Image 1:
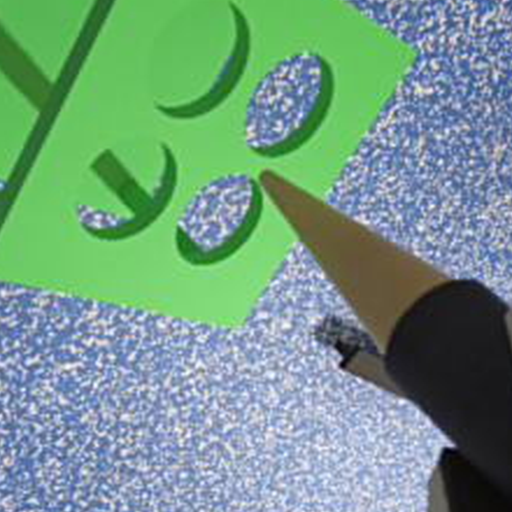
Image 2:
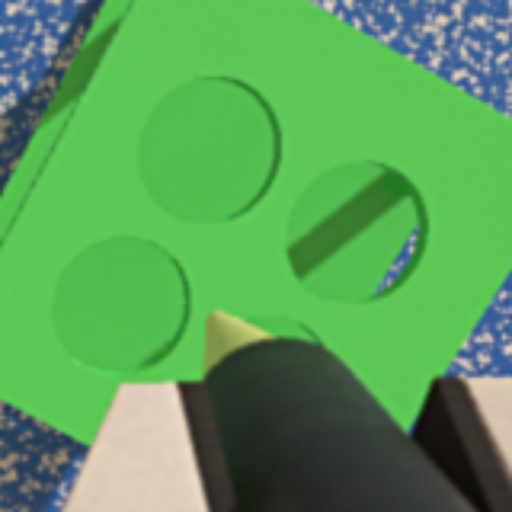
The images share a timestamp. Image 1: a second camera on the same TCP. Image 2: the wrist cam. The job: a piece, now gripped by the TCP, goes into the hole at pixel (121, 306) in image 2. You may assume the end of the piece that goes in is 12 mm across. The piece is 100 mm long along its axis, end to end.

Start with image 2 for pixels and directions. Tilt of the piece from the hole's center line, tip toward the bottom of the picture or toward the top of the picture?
Up
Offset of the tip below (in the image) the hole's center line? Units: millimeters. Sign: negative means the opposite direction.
-0.2
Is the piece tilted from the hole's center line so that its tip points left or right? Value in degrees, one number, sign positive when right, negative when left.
5
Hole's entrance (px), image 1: (199, 61)
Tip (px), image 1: (265, 177)
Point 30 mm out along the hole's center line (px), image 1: (331, 173)
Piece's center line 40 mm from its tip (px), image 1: (447, 343)
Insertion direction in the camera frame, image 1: [-0.55, -0.67, 0.50]
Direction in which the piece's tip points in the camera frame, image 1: [-0.47, -0.63, 0.62]
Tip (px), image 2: (216, 321)
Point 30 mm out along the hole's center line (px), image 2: (169, 335)
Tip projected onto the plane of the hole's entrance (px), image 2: (182, 305)
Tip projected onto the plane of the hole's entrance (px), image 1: (193, 111)
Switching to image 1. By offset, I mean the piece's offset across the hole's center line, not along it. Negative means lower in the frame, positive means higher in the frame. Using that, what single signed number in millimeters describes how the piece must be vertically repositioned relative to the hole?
+5.7 mm
